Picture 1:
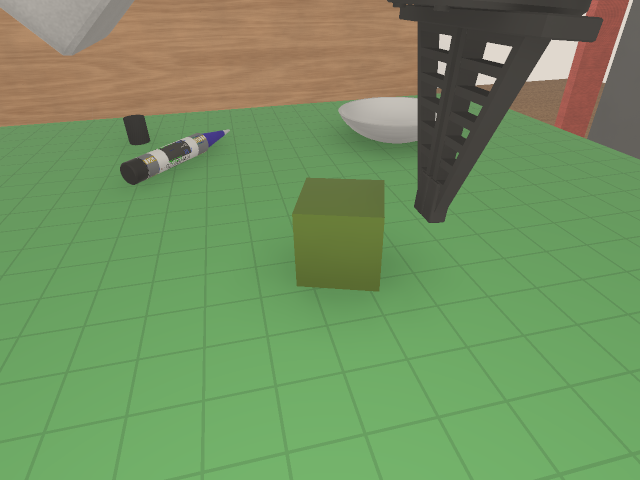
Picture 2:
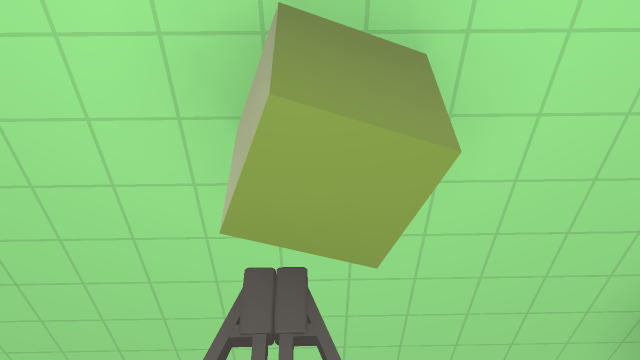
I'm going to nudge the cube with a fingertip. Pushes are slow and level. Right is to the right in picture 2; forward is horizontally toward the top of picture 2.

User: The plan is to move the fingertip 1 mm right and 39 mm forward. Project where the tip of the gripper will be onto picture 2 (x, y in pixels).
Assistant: [273, 168]

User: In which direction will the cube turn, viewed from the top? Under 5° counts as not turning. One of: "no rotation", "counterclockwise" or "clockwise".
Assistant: clockwise

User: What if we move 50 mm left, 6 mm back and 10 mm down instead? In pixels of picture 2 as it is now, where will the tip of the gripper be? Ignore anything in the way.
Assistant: [110, 260]

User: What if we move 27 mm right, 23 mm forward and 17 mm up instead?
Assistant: [393, 273]
